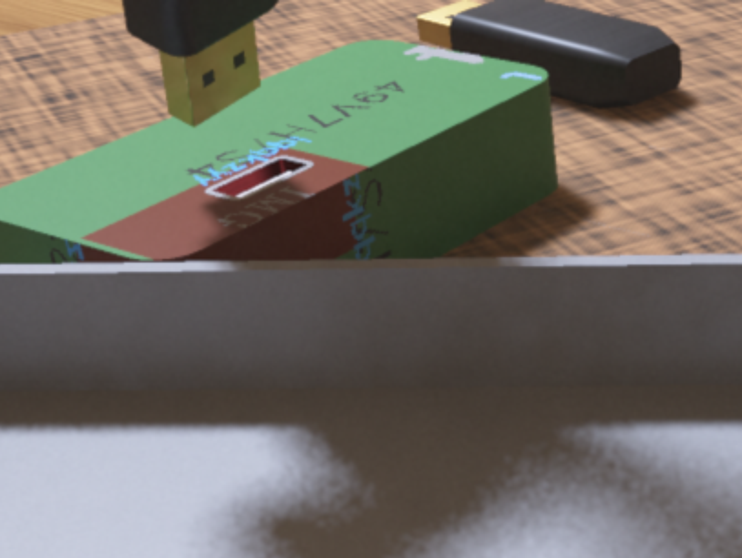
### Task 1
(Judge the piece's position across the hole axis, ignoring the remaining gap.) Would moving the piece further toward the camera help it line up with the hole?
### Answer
Yes
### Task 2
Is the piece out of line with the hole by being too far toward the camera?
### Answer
No
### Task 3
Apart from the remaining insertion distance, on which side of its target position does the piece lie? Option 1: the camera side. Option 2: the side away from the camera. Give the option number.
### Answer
2
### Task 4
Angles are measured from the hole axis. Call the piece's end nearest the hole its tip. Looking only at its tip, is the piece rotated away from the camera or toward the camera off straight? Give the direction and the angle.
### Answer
Away from the camera, 17°
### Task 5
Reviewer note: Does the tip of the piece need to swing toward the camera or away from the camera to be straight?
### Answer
The tip needs to swing 17° toward the camera.
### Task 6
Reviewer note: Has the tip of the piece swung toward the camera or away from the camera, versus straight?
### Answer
The tip has swung 17° away from the camera.
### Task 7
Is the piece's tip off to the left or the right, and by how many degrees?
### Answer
The left, 3°
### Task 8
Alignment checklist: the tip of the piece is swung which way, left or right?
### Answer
left
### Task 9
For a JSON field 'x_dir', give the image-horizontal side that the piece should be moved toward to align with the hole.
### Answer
right
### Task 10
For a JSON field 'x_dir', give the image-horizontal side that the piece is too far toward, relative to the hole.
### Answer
left
